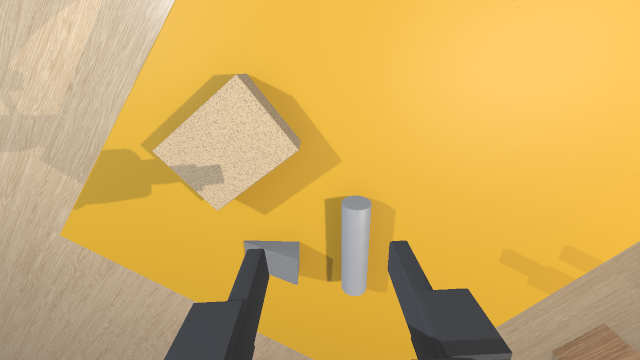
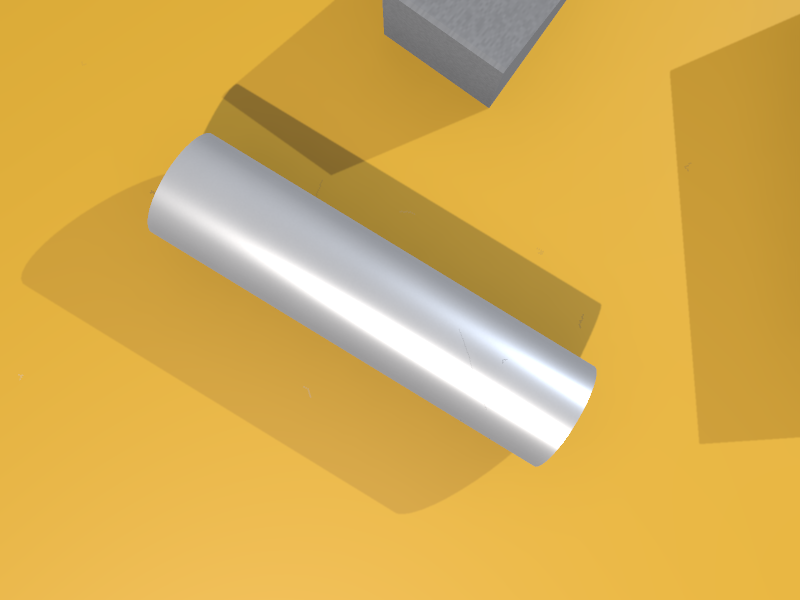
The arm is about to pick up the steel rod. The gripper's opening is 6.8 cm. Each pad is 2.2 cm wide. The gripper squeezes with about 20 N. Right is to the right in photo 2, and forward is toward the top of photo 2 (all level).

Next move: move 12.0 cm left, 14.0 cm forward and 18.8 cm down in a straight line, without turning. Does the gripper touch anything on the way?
No.
